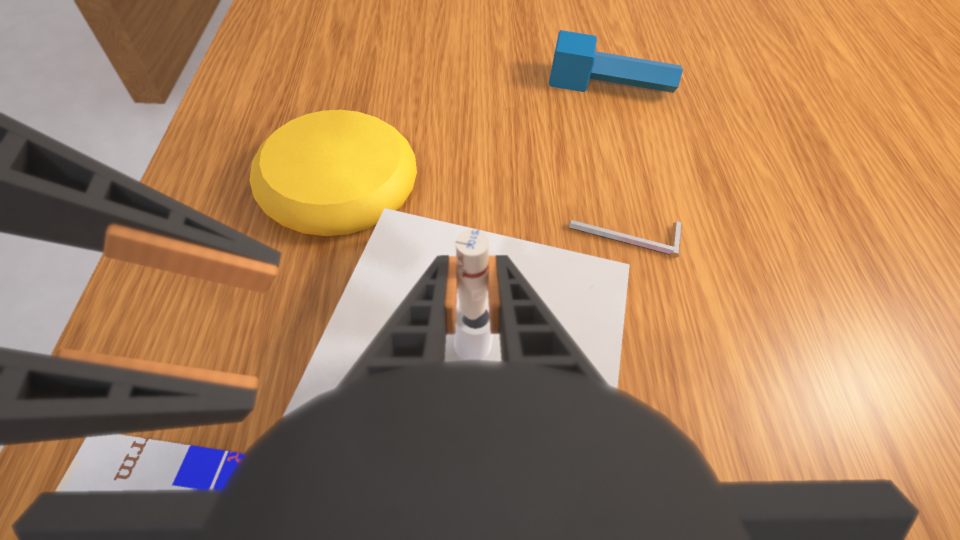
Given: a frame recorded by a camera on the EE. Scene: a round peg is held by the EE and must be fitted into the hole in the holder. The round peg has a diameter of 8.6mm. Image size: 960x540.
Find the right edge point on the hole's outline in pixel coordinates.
(489, 317)
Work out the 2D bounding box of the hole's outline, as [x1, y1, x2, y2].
[461, 304, 489, 328]
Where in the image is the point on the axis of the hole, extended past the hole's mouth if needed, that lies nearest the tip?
(475, 314)
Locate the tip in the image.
(472, 313)
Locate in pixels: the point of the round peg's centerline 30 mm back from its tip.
(472, 256)
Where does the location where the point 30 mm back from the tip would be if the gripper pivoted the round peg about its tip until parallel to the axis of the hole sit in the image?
(477, 256)
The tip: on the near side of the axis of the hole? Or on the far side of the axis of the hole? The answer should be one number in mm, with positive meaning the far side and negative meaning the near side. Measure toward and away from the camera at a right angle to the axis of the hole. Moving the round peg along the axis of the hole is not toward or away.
0.0
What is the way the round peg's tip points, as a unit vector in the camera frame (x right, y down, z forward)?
[-0.01, 0.57, 0.82]
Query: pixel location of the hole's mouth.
(475, 316)
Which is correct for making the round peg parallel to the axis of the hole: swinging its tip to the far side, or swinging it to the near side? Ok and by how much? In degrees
0°
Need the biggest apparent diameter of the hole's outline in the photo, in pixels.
28 px
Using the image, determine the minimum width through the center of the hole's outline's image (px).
24 px
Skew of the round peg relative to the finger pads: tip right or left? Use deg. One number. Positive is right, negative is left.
0
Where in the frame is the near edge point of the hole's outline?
(474, 328)
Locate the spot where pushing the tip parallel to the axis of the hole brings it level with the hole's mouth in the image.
(472, 316)
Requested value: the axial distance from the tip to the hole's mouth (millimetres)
1.4 mm
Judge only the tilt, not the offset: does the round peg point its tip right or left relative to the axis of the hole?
right
